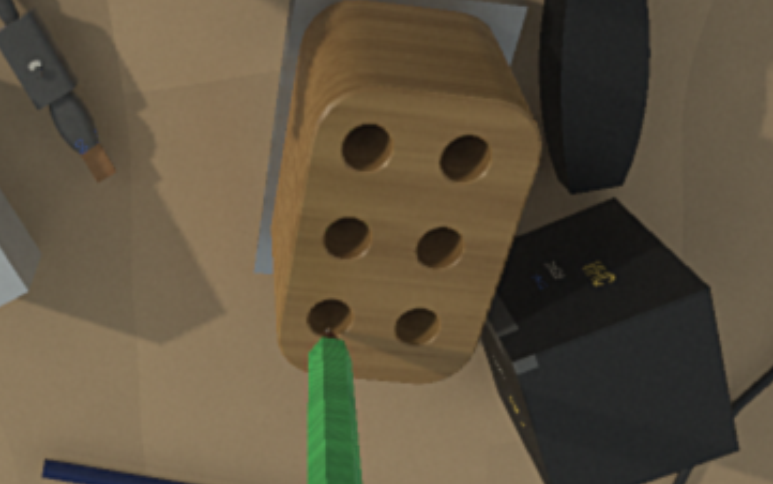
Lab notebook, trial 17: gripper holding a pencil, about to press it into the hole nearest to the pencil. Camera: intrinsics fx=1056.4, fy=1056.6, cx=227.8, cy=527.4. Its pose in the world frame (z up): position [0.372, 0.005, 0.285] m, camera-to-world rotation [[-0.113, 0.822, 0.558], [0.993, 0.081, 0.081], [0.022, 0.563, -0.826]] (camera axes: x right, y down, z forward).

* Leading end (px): (328, 330)
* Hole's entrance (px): (330, 319)
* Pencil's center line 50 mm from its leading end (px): (333, 434)
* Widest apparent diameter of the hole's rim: 44 px
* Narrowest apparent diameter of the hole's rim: 37 px
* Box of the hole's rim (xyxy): [308, 300, 352, 337]
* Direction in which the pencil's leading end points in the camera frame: [0.07, -0.52, 0.85]
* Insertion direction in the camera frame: [0.00, -0.71, 0.71]
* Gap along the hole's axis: 1 mm
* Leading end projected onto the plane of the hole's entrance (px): (328, 328)

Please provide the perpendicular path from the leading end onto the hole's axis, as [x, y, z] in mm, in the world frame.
[-2.4, -0.1, 0.5]

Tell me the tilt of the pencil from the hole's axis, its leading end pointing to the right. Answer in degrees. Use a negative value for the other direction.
+1

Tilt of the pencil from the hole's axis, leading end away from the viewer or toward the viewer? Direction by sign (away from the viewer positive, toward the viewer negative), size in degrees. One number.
+14

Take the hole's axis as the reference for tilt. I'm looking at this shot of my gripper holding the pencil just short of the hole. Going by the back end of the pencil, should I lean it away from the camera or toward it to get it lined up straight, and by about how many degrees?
Away from the camera, 14°

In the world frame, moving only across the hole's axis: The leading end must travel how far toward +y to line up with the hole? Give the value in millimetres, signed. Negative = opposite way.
0

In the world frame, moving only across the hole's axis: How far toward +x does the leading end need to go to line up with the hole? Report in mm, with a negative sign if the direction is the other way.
-2

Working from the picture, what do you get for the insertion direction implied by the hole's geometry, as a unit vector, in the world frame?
[-0.19, 0.00, -0.98]

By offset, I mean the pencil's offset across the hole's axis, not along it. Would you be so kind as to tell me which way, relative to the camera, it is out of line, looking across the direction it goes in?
Away from the camera

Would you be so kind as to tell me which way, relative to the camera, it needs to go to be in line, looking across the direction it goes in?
Toward the camera

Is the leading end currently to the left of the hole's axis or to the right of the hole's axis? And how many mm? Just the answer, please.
Left, 1 mm

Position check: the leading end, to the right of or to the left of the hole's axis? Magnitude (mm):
Left, 1 mm
